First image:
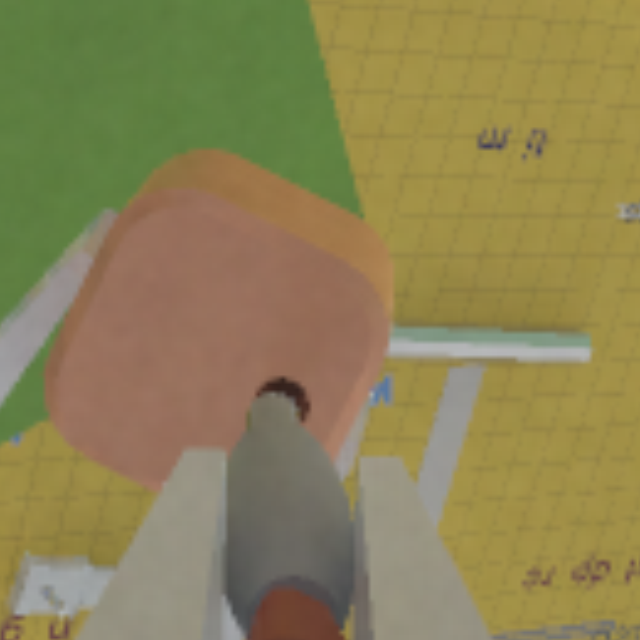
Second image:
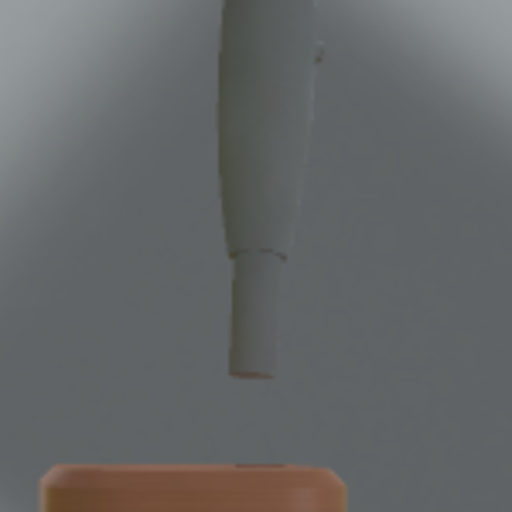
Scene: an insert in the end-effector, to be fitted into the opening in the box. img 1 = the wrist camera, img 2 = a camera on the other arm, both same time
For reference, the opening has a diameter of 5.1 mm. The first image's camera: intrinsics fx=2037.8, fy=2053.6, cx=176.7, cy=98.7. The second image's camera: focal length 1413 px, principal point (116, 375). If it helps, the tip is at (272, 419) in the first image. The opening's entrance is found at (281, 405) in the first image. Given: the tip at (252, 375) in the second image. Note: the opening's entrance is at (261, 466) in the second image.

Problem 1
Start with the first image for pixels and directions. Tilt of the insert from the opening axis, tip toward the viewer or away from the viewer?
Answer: away
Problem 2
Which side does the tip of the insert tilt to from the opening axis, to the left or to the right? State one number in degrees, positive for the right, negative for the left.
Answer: -5
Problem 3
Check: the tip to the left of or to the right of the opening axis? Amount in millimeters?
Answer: 0.4 mm left
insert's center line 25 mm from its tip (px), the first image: (280, 496)
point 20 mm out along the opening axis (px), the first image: (262, 474)
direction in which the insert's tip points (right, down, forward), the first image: [0.02, -0.07, 1.00]
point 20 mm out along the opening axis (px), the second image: (260, 262)
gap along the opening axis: 8.9 mm
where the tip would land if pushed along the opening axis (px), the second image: (252, 466)
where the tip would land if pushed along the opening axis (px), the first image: (280, 390)
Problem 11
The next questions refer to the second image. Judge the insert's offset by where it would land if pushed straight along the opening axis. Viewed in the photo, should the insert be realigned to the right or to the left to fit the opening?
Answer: Right
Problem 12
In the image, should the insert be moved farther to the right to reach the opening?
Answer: Yes
